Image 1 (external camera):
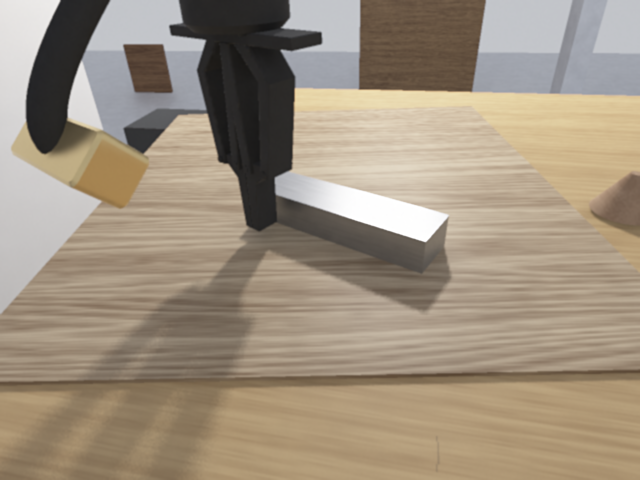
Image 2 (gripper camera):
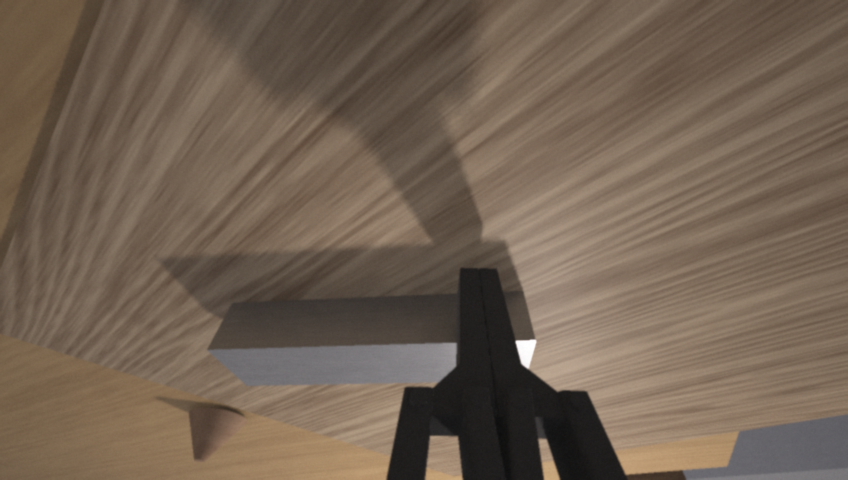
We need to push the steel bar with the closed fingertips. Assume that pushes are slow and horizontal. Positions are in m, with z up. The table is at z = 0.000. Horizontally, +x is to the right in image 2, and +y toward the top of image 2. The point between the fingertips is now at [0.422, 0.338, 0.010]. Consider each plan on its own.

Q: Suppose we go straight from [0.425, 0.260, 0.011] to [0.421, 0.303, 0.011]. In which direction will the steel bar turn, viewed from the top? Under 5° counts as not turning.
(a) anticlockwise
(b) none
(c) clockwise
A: a

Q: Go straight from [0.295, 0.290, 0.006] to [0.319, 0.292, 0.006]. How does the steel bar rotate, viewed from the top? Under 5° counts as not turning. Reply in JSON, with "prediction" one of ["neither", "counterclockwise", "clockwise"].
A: {"prediction": "neither"}

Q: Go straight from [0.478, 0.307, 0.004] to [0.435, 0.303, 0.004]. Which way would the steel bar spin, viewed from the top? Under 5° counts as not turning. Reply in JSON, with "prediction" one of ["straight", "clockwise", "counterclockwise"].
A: {"prediction": "straight"}

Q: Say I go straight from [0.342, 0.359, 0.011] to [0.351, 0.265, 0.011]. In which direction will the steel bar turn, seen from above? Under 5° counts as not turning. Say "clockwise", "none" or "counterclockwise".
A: counterclockwise

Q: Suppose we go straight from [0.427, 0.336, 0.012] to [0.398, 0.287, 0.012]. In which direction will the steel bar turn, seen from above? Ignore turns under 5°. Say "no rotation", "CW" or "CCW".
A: CW
